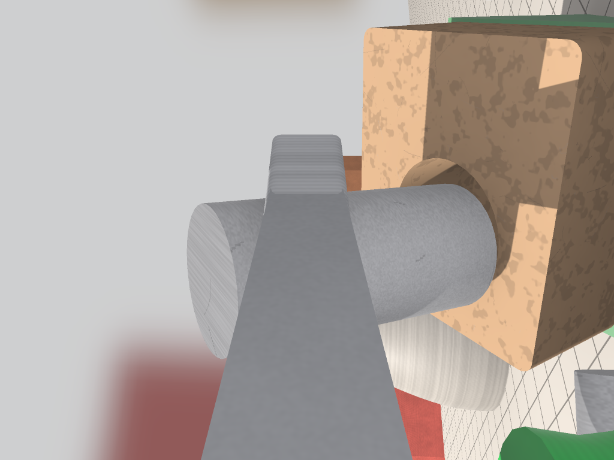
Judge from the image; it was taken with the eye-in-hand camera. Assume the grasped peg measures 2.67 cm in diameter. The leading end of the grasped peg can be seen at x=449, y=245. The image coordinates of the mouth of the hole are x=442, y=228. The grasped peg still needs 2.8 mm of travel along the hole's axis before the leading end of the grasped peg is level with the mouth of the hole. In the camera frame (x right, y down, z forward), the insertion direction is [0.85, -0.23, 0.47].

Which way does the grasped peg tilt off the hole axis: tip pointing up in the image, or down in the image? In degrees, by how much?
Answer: Down, 7°
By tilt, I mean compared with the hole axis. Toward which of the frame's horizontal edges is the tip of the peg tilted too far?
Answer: Toward the bottom edge
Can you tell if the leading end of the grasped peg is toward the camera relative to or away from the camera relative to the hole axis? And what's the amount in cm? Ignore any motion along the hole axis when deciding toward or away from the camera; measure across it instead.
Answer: Toward, 0.36 cm
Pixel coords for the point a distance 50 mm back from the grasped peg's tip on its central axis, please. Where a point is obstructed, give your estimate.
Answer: x=231, y=277
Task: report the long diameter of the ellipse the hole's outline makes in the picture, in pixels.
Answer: 142 px
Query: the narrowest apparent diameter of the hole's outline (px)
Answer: 96 px
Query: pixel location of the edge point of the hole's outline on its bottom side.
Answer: x=464, y=295
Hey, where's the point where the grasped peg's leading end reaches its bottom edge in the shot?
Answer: x=463, y=306
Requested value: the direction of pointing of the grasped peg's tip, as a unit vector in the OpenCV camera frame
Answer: [0.88, -0.10, 0.46]
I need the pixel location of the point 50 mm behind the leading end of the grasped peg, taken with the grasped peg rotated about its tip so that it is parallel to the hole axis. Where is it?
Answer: x=238, y=313
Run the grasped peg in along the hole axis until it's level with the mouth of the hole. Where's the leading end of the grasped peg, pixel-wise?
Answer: x=458, y=242
